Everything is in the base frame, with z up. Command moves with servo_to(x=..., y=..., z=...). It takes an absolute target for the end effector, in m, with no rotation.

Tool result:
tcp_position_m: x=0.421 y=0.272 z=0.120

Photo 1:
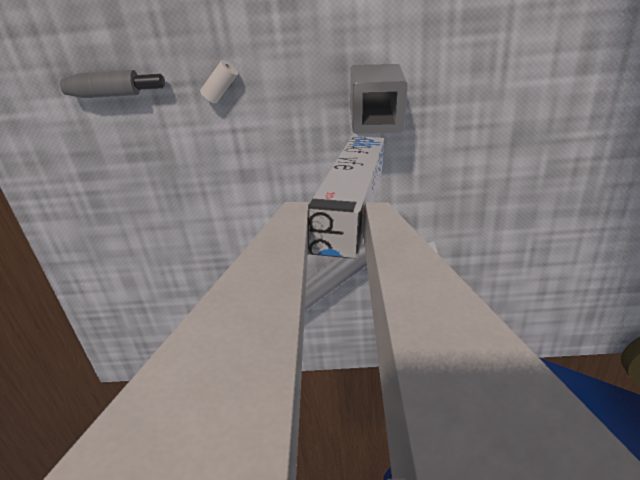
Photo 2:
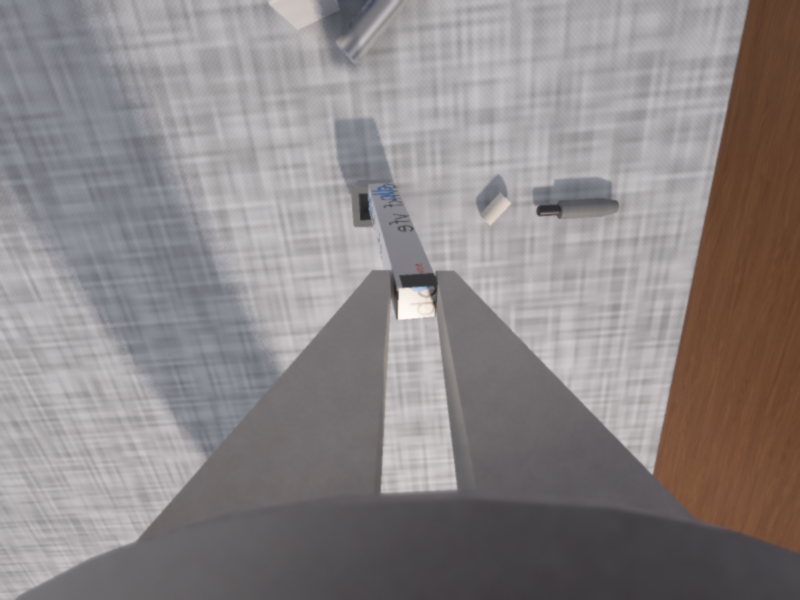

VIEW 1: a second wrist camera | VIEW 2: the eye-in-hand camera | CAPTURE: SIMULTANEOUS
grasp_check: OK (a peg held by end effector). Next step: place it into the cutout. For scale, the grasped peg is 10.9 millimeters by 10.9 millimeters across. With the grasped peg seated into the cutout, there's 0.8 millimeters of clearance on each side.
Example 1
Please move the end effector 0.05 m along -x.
servo_to(x=0.371, y=0.272, z=0.120)
